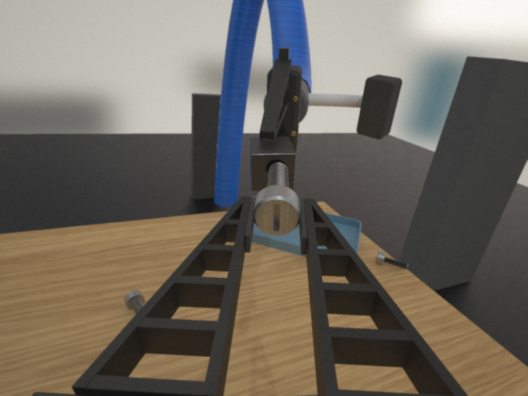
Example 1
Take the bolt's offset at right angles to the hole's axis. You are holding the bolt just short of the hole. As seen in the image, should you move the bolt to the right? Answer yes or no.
No

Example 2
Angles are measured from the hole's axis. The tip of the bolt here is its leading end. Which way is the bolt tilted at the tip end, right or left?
Right

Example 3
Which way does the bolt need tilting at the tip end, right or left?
Left

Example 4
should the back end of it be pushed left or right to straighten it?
right

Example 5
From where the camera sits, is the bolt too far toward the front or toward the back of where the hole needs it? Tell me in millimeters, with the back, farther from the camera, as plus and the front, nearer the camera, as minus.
-4.1 mm
